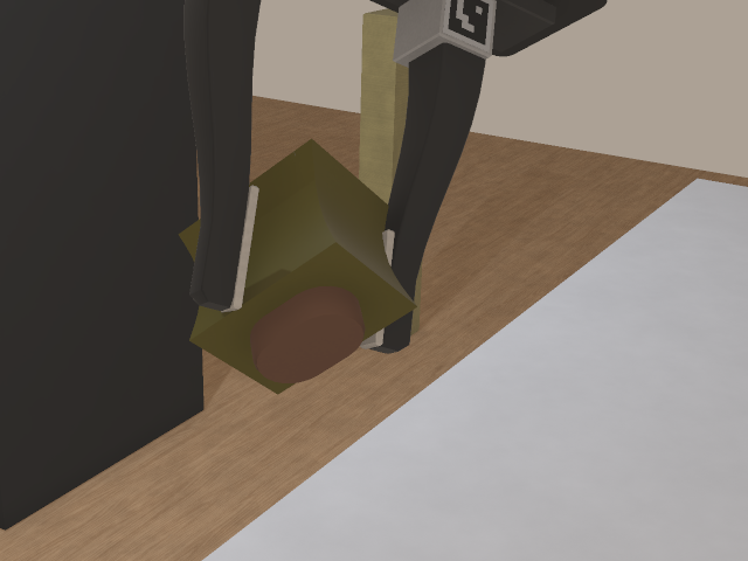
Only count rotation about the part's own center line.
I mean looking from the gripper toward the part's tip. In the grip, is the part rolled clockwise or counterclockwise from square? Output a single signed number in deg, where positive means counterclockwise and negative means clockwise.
21
